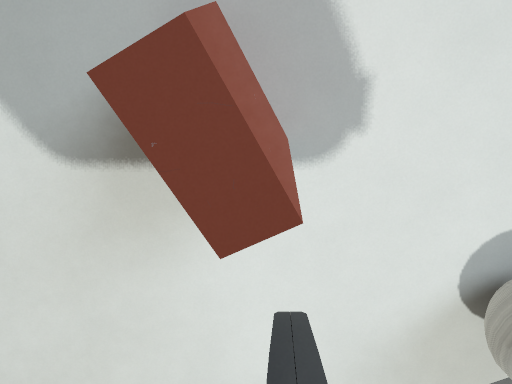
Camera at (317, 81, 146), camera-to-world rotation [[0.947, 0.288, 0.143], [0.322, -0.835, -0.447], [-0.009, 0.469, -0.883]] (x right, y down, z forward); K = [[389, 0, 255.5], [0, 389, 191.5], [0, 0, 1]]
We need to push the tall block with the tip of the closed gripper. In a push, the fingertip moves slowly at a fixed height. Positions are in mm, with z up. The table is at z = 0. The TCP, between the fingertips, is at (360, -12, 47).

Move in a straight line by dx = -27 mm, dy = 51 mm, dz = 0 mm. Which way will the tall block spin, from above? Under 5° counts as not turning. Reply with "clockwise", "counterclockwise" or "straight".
counterclockwise
